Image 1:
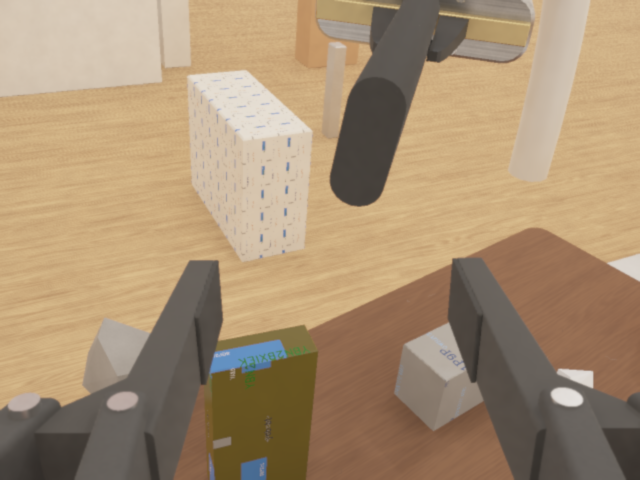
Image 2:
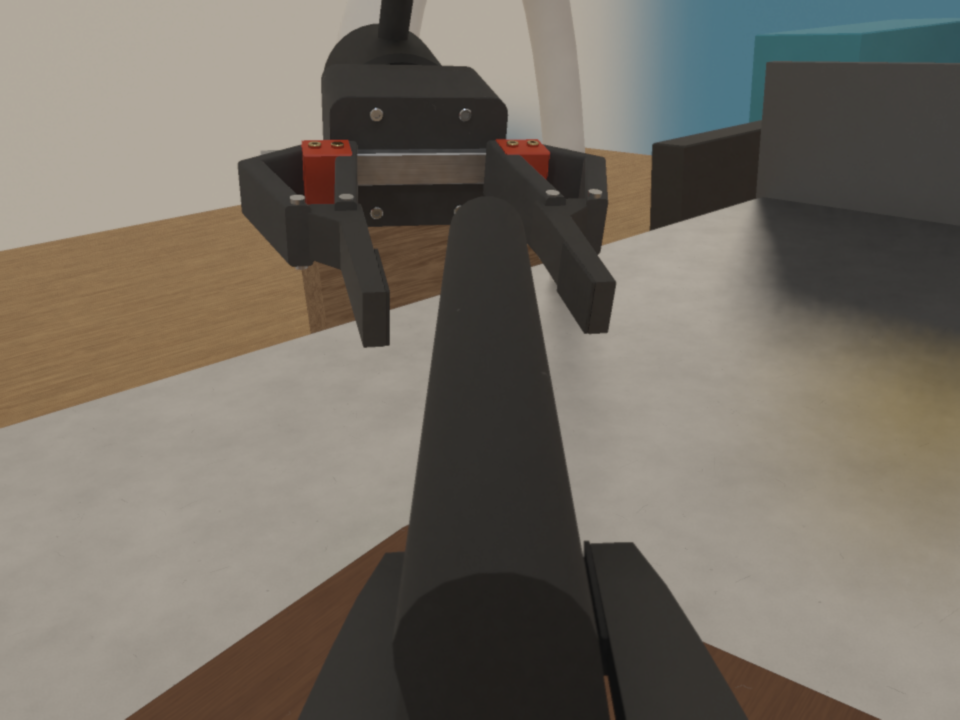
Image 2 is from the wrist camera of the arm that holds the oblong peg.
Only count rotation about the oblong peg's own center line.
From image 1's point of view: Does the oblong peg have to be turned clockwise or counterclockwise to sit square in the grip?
Counterclockwise
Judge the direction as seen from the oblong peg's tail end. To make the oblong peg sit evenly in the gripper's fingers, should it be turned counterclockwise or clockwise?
Clockwise
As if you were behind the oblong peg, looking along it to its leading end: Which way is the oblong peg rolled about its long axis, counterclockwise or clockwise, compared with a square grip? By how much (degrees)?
7° counterclockwise
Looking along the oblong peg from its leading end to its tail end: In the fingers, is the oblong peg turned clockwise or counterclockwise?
Clockwise
